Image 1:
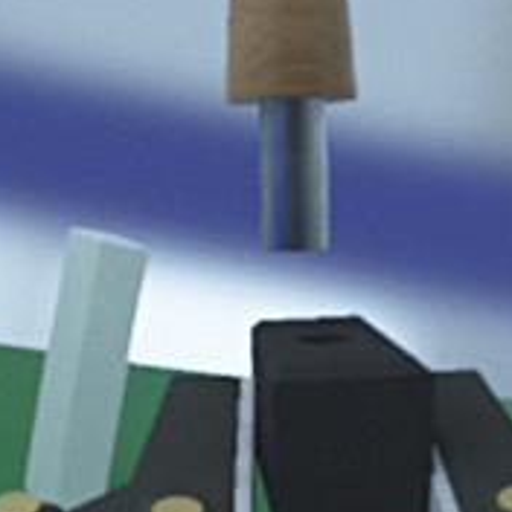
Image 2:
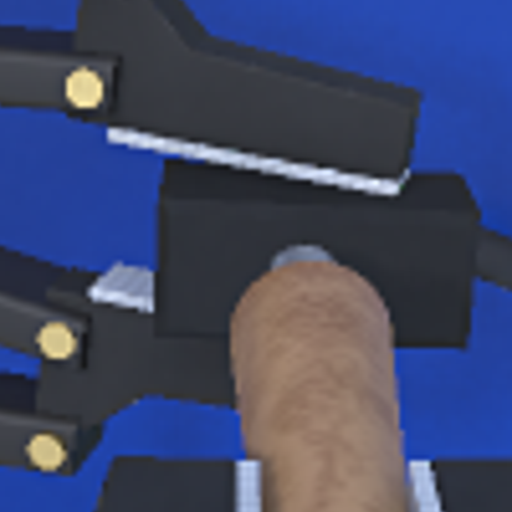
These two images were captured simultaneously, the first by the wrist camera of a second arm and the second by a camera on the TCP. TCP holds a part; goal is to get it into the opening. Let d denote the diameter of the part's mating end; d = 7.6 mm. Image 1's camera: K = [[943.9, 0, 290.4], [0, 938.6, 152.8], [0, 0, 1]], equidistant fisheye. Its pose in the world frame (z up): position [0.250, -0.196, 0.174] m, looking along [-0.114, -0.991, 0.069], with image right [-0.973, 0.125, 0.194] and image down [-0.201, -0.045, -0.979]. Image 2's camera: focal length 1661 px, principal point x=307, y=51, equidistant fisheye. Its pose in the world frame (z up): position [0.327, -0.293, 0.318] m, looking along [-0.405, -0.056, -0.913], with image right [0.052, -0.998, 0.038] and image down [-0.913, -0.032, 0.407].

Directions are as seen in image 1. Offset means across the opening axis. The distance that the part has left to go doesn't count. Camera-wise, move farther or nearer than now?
Farther
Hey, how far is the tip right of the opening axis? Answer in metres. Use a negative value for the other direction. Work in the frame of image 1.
-0.0036
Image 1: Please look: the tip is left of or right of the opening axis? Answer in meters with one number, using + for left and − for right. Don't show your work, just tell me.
+0.0036
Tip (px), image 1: x=296, y=249
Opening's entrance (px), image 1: x=329, y=337
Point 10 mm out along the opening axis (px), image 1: x=327, y=252
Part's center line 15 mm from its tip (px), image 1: x=292, y=119
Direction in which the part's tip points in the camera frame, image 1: [0.03, 1.00, -0.03]
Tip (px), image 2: x=303, y=279
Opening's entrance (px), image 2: x=304, y=279
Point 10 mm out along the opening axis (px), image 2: x=308, y=310
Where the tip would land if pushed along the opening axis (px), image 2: x=300, y=248
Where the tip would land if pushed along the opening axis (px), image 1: x=298, y=339
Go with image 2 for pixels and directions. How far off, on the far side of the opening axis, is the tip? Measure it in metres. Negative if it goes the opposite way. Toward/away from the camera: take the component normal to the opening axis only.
-0.0038
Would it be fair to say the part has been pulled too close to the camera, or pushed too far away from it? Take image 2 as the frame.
pulled
